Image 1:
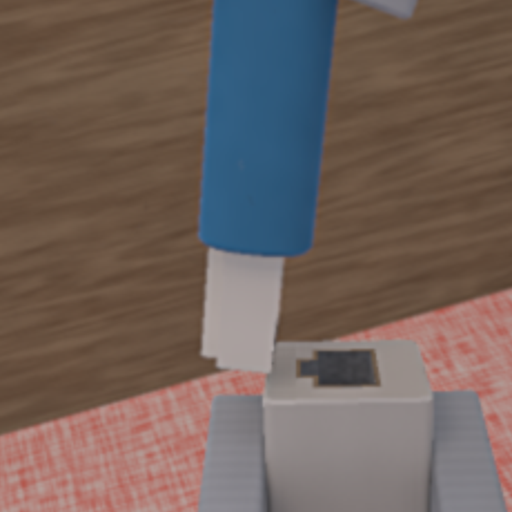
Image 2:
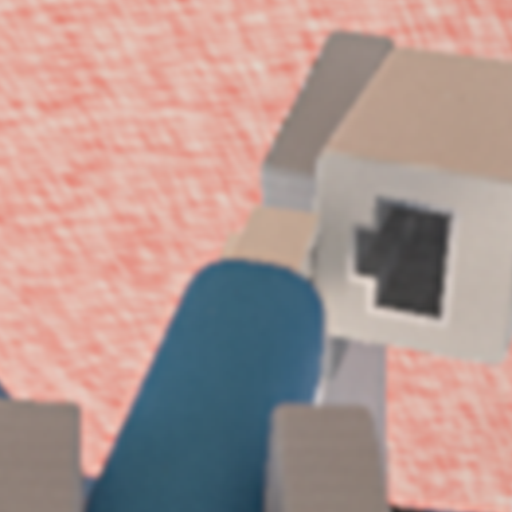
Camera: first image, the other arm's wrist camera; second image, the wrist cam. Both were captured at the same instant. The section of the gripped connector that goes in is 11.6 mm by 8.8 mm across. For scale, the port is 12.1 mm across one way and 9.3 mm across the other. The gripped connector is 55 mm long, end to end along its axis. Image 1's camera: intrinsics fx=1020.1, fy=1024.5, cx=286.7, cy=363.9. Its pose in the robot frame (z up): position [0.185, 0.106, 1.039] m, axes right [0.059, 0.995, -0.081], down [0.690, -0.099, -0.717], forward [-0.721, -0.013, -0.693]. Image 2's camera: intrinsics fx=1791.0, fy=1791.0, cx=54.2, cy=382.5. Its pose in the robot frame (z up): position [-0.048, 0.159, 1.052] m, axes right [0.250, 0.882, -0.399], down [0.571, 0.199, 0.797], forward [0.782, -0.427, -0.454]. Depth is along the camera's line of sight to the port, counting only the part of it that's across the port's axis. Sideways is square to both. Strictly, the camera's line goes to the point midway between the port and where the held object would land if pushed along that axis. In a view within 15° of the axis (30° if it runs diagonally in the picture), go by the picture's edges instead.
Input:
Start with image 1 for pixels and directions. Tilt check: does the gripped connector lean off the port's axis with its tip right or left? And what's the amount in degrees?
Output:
Left, 7°

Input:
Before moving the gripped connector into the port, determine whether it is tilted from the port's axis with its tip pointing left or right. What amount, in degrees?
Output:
Left, 7°
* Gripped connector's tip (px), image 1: (247,355)

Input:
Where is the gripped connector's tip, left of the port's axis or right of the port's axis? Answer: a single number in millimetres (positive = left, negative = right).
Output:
+12.4
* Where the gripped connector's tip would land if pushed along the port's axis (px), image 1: (248,372)

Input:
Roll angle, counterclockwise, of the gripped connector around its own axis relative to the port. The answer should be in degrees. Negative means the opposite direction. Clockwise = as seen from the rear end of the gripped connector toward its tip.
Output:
-1
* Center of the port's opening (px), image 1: (345,367)
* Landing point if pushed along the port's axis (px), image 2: (290,248)
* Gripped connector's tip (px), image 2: (283,259)
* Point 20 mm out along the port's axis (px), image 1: (344,212)
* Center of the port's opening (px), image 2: (411,261)
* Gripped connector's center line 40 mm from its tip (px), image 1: (275,20)
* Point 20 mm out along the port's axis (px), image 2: (355,366)

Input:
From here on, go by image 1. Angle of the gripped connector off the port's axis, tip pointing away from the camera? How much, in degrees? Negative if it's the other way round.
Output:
0
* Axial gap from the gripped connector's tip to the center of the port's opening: 2.3 mm
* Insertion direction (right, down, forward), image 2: [0.40, -0.52, 0.75]
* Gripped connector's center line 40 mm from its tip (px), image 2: (192,495)
